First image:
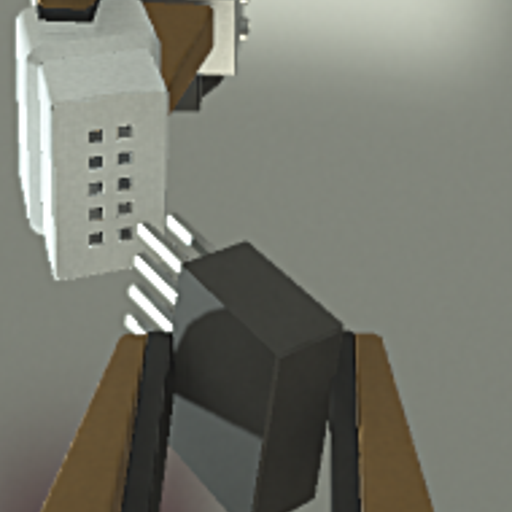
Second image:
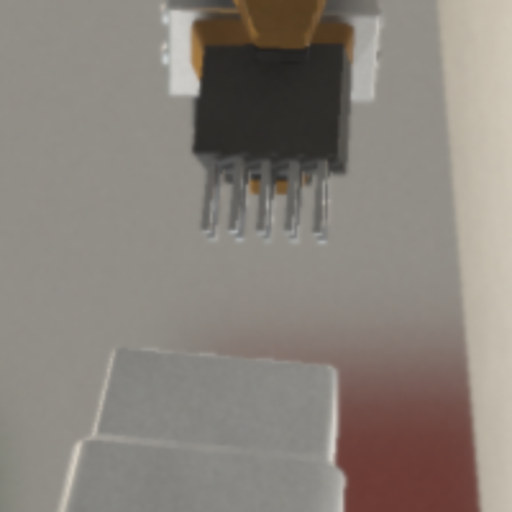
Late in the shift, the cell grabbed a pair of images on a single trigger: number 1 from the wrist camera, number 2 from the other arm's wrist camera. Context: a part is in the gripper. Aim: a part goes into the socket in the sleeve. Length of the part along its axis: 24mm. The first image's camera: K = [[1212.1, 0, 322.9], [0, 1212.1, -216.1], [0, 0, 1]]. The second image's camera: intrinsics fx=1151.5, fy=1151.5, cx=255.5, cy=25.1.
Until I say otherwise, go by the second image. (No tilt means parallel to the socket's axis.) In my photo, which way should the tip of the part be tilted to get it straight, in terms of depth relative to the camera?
Toward the camera
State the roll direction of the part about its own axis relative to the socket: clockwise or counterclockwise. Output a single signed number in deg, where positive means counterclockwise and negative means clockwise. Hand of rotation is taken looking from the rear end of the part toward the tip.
-7
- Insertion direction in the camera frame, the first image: [-0.33, -0.27, 0.90]
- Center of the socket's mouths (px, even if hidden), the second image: [227, 386]
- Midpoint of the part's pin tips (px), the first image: [149, 282]
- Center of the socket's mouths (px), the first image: [111, 186]
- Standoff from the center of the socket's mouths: 2.02 cm
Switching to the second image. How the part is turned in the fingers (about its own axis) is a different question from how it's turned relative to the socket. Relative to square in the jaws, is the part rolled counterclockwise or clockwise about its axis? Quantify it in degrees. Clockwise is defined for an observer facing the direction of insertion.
10° clockwise
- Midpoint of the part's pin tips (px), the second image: [263, 236]
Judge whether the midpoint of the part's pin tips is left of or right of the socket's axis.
Right
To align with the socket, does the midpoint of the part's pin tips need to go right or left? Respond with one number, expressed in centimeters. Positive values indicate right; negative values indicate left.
-0.16
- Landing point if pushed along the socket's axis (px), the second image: [242, 386]
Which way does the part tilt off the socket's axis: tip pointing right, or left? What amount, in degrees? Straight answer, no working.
4° right
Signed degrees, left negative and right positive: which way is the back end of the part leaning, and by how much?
-4°
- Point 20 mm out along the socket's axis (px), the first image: [144, 295]
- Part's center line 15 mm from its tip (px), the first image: [235, 368]
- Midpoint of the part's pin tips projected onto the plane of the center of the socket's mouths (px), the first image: [115, 173]
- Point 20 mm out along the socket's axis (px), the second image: [250, 239]
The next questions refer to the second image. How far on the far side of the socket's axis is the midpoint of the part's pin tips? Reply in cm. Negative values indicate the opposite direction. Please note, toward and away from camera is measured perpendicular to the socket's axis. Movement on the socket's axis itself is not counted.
-0.07
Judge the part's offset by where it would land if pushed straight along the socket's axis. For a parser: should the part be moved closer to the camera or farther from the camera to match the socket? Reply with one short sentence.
It should be moved farther from the camera.
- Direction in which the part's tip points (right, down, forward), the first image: [-0.65, -0.25, 0.72]
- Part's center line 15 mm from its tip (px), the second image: [273, 122]
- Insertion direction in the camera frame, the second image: [-0.12, 0.69, -0.71]
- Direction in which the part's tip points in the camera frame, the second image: [-0.08, 0.90, -0.42]
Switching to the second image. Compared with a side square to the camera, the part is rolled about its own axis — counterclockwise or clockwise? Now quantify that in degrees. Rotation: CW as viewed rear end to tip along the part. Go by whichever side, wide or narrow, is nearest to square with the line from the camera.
13° clockwise
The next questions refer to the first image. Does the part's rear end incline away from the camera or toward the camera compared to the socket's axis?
Away
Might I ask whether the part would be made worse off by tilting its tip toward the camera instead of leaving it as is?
Yes
